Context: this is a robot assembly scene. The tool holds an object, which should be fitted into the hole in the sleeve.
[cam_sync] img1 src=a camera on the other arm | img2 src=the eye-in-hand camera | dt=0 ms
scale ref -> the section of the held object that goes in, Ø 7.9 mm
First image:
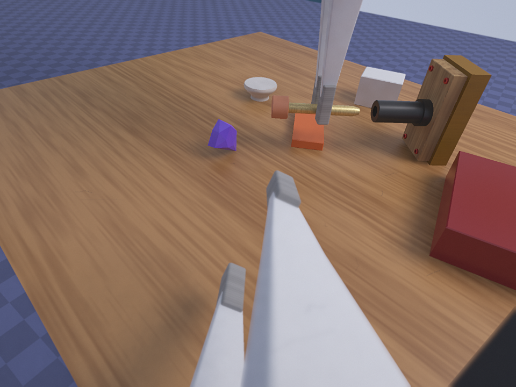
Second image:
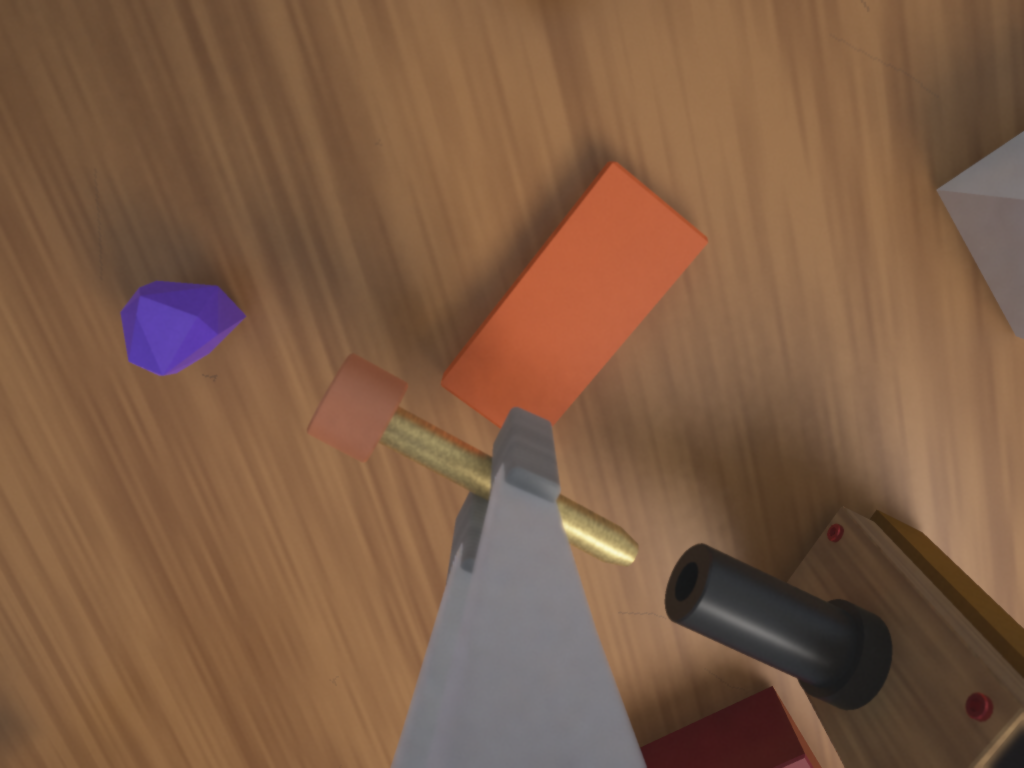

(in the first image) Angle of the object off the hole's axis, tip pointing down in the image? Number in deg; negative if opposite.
1
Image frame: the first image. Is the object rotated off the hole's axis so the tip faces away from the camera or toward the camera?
toward
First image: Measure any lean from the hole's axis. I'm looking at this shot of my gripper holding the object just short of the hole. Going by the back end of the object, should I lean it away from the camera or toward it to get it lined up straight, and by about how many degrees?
Toward the camera, 3°
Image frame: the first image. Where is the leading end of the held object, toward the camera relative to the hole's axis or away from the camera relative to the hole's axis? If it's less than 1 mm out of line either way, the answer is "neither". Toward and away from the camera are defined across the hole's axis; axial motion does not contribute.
neither
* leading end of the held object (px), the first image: (358, 111)
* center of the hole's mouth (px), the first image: (374, 111)
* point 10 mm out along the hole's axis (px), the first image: (362, 110)
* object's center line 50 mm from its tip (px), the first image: (294, 108)
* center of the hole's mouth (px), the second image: (686, 581)
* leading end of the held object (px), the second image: (631, 554)
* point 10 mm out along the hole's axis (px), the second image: (643, 561)
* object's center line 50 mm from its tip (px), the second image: (412, 437)
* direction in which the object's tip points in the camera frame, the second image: [0.86, 0.48, 0.15]
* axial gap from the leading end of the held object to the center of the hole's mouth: 12.7 mm
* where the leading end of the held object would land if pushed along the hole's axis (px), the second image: (685, 579)
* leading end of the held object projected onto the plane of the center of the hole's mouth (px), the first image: (374, 112)
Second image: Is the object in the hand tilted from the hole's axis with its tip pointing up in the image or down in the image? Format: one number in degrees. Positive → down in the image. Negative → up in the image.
3
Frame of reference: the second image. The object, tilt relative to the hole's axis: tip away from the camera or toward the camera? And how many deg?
away, 1 deg
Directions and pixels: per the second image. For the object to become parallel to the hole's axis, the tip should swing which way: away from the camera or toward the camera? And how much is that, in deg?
toward, 1 deg
